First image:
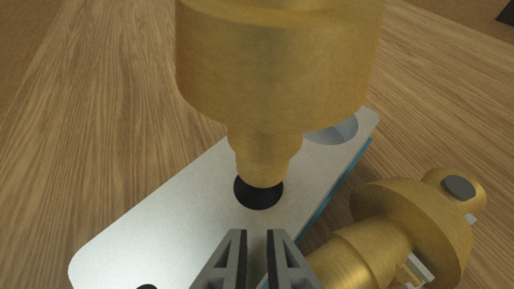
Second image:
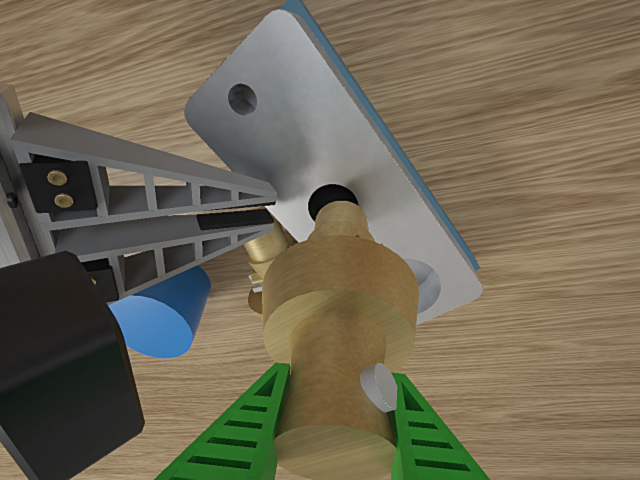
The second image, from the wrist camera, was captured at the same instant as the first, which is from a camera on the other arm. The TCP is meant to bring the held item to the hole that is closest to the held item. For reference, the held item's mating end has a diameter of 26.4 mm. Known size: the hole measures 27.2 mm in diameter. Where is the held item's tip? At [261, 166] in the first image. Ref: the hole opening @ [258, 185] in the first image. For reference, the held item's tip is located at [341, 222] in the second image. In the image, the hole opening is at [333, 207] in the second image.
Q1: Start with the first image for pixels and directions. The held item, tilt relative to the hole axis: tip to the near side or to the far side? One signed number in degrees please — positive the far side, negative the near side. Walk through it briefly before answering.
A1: If it were straight, the held item would be seen about 32° from end-on
It's seen about 35° from end-on
Its tail end leans 35 - 32 = 3° to the far side, so its tip points to the near side
=> -3

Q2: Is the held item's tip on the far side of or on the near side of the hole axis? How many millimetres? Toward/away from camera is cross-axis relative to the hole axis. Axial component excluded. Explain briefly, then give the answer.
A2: The first image: tip at [261, 166], hole at [258, 185]
The second image: tip at [341, 222], hole at [333, 207]
Let g be the gap along the axis, d the offset away from the first image's camera, and s the offset to the right in the first image
s ≈ 1.8 mm
In the first image it looks 9.8 mm out along the axis: 0.46 g + 0.89 d - 0.02 s = 9.8
In the second image it looks 5.3 mm across the axis (right is positive): 1.0 d - 0.07 s = 5.3
Solving: g = 10.9 mm, d = 5.4 mm
=> 5.4 mm to the far side
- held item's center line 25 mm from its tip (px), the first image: [265, 132]
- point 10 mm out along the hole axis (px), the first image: [258, 176]
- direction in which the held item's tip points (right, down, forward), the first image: [-0.04, 0.65, 0.76]
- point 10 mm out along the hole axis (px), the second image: [331, 216]
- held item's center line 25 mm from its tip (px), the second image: [340, 252]
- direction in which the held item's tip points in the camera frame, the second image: [0.07, -0.57, 0.82]
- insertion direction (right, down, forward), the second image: [0.10, -0.52, 0.85]
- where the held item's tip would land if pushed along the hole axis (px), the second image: [342, 212]
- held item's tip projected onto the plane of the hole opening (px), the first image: [261, 176]
